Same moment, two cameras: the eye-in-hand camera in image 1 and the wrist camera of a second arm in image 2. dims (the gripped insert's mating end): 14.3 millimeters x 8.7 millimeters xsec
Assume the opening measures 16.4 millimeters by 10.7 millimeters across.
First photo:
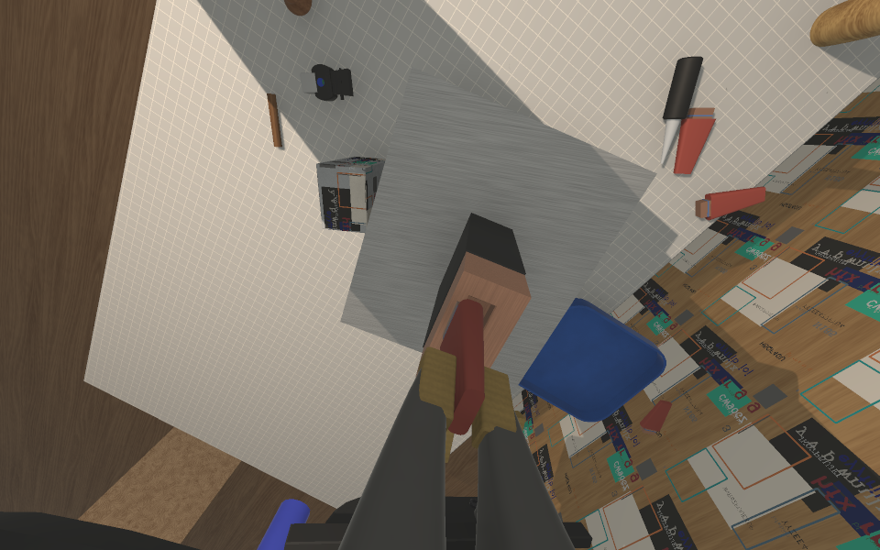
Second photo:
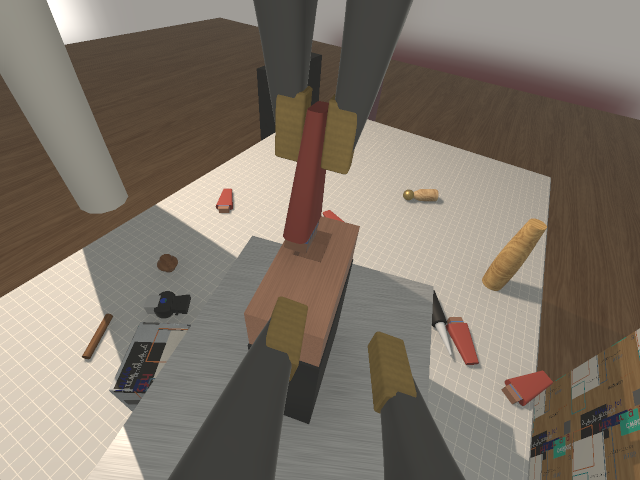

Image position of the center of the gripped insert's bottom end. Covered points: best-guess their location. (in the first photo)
(460, 320)

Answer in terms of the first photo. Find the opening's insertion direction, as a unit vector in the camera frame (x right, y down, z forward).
[0.11, -0.42, 0.90]

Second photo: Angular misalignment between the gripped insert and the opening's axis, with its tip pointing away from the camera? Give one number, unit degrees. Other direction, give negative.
-8

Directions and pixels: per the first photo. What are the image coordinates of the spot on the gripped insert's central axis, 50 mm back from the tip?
(465, 412)

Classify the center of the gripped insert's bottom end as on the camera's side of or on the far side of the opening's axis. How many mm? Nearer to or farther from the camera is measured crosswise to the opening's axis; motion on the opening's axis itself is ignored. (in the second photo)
Camera's side, 0.7 mm

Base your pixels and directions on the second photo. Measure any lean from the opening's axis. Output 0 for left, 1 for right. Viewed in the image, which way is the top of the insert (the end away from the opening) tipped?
1

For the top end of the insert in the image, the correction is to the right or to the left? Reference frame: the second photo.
left

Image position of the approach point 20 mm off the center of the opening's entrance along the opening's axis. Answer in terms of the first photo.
(472, 350)

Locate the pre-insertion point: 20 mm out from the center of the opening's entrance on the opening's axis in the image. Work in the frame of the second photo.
(316, 203)

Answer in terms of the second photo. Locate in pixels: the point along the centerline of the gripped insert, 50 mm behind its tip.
(320, 107)

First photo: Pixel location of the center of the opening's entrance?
(473, 318)

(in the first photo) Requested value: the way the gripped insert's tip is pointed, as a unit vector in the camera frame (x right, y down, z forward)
[0.02, -0.30, 0.95]

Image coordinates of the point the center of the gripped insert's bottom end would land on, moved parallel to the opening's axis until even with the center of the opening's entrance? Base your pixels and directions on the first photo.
(460, 318)

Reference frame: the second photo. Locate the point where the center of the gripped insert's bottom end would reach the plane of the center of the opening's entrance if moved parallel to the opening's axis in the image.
(300, 243)

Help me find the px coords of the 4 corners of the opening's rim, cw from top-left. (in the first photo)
(469, 296), (495, 306), (477, 339), (452, 329)

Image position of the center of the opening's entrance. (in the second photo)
(313, 243)

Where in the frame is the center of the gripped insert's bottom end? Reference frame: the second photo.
(300, 240)

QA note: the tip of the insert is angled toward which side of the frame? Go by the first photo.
Left

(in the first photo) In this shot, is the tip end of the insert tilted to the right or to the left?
It's tilted to the left.
